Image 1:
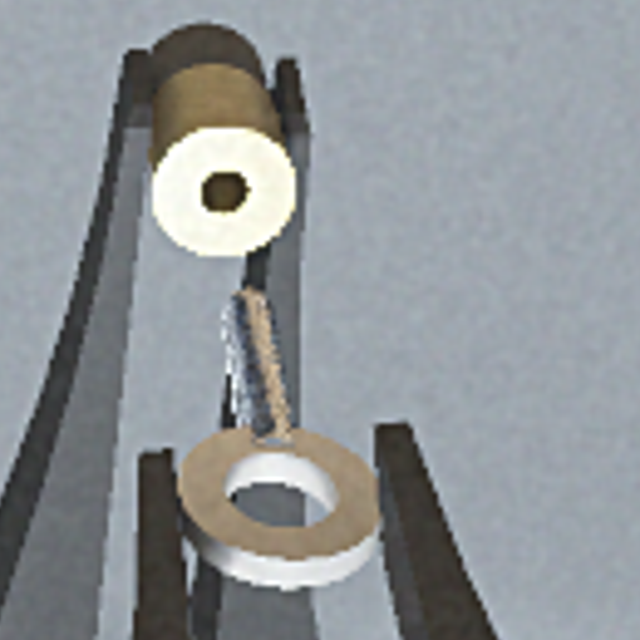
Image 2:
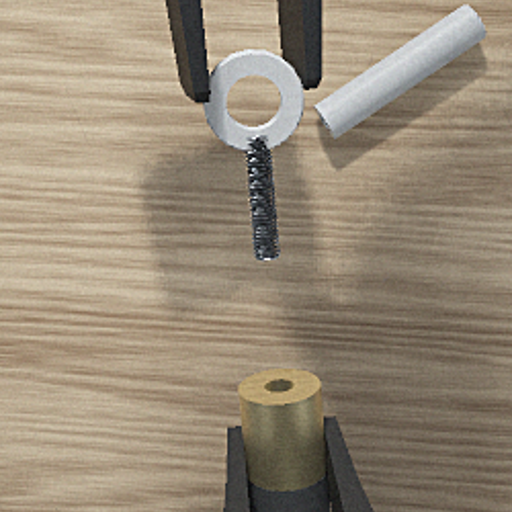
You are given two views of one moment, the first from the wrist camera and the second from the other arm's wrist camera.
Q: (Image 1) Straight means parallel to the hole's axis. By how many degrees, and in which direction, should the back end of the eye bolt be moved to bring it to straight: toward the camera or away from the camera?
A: 4°, toward the camera
